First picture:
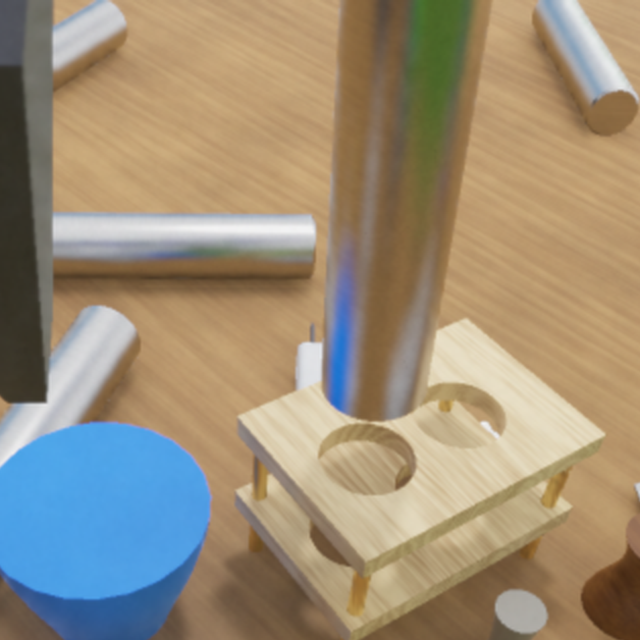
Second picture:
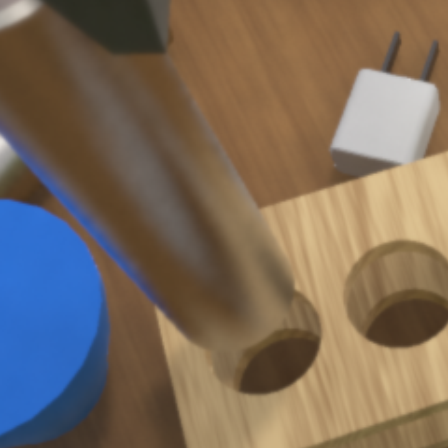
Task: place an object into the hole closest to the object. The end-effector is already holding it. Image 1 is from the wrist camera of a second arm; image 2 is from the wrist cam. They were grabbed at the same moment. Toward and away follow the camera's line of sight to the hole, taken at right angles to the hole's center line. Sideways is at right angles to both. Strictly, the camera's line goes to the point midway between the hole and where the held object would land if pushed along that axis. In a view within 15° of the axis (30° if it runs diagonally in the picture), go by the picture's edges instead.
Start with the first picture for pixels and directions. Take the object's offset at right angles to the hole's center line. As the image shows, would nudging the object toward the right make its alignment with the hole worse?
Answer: No
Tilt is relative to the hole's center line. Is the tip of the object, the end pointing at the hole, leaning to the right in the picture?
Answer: Yes
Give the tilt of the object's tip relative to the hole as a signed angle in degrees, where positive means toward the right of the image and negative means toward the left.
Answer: +3°
